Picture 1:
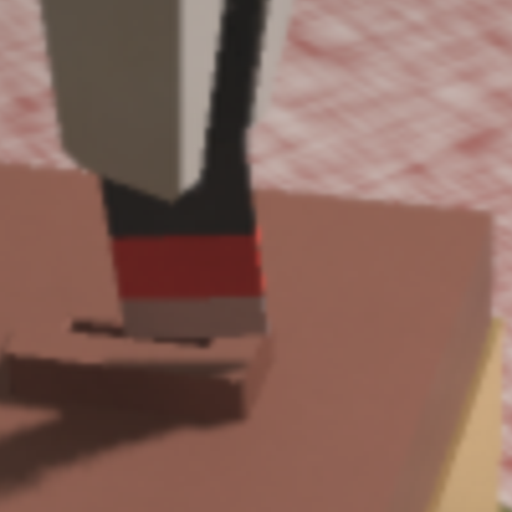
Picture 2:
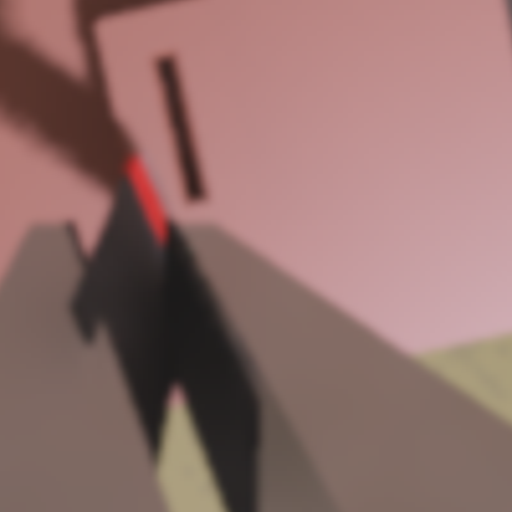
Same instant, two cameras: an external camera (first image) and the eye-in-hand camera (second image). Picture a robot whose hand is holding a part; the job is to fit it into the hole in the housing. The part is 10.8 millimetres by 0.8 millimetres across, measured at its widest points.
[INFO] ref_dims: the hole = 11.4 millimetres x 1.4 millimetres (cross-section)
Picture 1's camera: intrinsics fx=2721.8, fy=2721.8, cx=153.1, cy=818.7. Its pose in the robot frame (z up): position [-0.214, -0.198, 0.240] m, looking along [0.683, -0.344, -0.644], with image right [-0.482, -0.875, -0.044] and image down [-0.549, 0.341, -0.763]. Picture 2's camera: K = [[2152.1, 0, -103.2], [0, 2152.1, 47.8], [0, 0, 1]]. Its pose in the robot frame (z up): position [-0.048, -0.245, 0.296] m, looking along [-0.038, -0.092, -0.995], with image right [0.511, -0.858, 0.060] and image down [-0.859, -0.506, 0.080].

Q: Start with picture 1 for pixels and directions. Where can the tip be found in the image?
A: [196, 333]
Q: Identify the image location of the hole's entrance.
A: [139, 331]
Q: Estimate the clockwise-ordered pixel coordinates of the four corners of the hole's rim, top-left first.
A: [71, 318], [212, 334], [207, 345], [66, 329]
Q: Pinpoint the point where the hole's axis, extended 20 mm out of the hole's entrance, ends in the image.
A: [117, 103]
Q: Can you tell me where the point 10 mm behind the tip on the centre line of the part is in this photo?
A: [182, 233]
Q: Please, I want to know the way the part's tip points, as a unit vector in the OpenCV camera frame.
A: [0.12, 0.58, 0.80]
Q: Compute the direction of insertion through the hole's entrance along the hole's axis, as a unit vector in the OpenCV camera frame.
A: [0.07, 0.69, 0.72]
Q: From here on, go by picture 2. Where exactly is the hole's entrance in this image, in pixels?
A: [180, 128]
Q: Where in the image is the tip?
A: [166, 210]
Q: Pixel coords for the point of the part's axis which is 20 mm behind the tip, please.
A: [147, 273]
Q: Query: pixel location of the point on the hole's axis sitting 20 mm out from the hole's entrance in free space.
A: [207, 169]
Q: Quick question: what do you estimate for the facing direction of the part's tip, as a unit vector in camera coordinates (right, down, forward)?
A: [0.18, -0.14, 0.97]
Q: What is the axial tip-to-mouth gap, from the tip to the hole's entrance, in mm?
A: 2 mm
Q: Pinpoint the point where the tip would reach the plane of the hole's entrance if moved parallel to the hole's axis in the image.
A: [163, 205]
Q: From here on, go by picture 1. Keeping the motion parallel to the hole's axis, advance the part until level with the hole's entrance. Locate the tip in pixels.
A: [198, 359]
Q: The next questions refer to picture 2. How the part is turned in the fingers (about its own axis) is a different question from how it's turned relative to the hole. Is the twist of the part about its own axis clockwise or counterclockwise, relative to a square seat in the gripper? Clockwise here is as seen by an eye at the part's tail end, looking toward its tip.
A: Counterclockwise
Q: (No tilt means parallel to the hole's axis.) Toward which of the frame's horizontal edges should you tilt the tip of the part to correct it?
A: Toward the bottom edge
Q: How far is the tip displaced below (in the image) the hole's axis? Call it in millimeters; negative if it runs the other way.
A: 6
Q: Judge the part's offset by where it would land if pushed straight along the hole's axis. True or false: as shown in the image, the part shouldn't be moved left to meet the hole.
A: True
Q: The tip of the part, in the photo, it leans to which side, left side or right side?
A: right
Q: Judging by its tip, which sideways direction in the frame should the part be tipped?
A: Left
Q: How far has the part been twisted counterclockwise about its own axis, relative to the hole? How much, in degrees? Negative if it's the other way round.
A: 11
